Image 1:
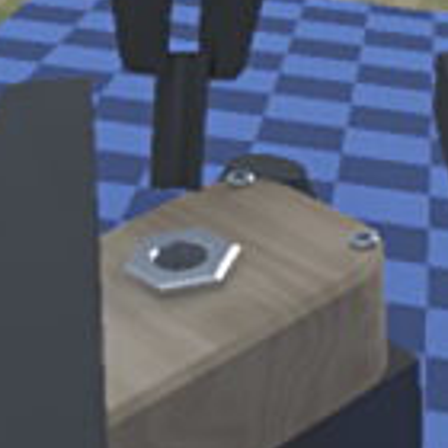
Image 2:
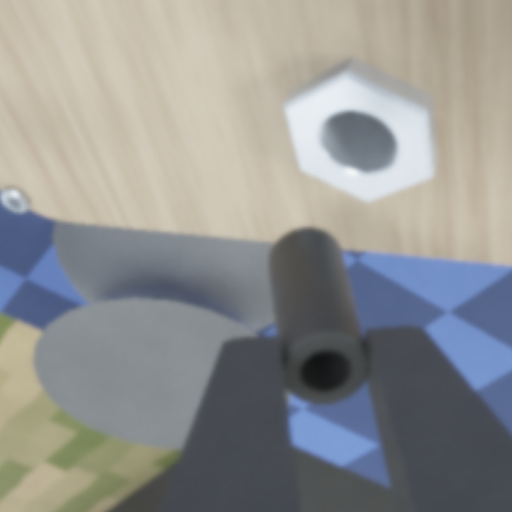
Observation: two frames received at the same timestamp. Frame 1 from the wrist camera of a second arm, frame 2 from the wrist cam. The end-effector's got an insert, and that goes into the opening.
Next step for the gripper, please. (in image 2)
Tilt the insert's back end 16° left and 28° to the far side, pivoting on its tip. Shift the insert 3.8 mm to the near side. Then push it straight in.
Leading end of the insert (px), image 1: [175, 190]
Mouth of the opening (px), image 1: [180, 255]
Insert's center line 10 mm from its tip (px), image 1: [179, 117]
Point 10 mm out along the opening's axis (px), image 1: [173, 195]
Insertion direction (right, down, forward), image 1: [0.13, 0.83, 0.54]
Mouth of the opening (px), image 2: [357, 143]
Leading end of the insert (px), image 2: [305, 261]
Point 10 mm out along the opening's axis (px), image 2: [328, 217]
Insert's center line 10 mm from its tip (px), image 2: [315, 315]
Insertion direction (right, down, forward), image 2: [0.34, -0.85, 0.40]
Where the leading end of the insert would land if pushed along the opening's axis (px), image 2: [343, 167]
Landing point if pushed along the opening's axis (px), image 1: [184, 269]

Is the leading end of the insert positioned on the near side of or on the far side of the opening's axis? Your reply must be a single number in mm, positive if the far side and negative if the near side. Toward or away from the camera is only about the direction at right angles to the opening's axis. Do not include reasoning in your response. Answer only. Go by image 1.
-3.8

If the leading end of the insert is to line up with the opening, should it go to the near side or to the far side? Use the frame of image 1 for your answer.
Far side
